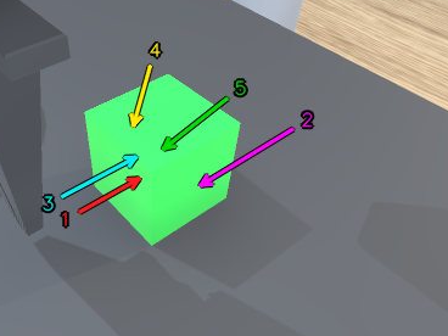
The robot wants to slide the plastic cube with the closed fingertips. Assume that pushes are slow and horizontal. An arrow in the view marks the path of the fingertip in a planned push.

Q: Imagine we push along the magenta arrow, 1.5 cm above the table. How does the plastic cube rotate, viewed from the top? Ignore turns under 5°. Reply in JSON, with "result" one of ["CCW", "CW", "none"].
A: {"result": "CW"}
